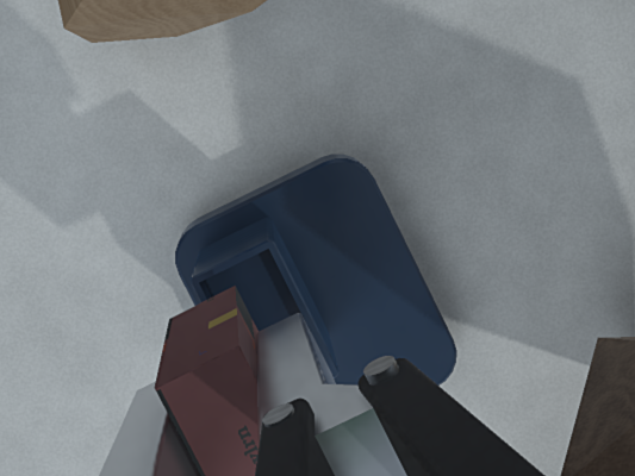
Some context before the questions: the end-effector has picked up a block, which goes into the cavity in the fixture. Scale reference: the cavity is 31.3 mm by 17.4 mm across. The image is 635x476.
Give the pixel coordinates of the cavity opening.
(265, 327)
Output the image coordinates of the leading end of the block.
(233, 362)
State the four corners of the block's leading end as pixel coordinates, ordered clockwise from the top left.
(169, 318), (235, 285), (296, 406), (231, 439)
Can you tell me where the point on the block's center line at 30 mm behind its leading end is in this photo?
(235, 424)
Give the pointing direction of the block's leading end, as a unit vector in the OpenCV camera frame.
[-0.04, -0.05, 1.00]
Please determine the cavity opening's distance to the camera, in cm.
18.2 cm
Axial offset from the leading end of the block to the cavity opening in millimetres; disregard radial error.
7.8 mm
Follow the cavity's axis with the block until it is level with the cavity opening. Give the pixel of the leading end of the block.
(234, 349)
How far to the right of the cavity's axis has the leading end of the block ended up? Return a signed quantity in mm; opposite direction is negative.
-6.7
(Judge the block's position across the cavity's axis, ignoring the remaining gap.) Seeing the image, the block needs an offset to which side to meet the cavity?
The right
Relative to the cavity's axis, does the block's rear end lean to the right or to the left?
Right
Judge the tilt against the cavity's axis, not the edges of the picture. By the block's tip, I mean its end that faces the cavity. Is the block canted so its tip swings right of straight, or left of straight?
Left
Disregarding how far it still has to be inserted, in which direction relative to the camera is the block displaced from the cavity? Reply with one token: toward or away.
away
